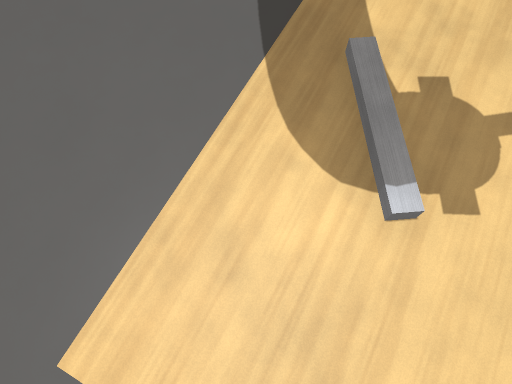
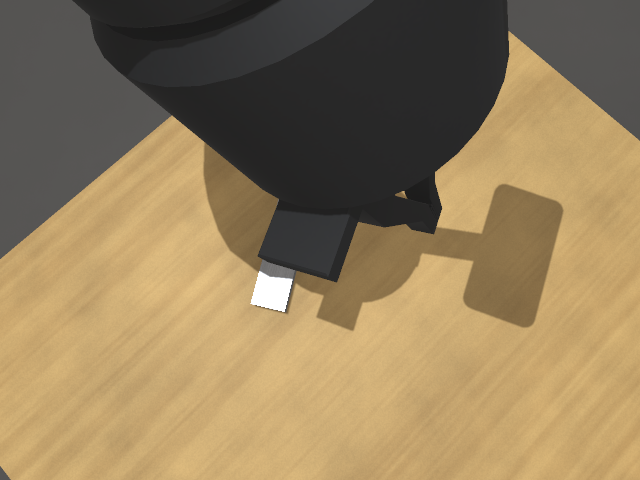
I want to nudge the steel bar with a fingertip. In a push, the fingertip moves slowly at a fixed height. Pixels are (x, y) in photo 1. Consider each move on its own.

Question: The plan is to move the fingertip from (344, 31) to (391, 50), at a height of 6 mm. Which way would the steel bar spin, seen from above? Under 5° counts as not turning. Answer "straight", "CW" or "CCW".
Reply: CW

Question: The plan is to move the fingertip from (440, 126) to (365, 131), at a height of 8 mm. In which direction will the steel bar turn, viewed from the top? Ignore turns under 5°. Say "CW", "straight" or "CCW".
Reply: CW

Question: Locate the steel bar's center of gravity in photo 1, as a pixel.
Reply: (379, 120)

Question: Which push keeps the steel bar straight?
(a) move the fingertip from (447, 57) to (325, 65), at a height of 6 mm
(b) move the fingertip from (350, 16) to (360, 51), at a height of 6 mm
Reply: (b)

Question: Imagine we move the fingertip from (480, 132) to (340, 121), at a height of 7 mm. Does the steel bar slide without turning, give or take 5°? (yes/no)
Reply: no

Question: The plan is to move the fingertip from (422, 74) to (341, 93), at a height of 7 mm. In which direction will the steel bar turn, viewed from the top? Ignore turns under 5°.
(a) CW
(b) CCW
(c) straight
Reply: b
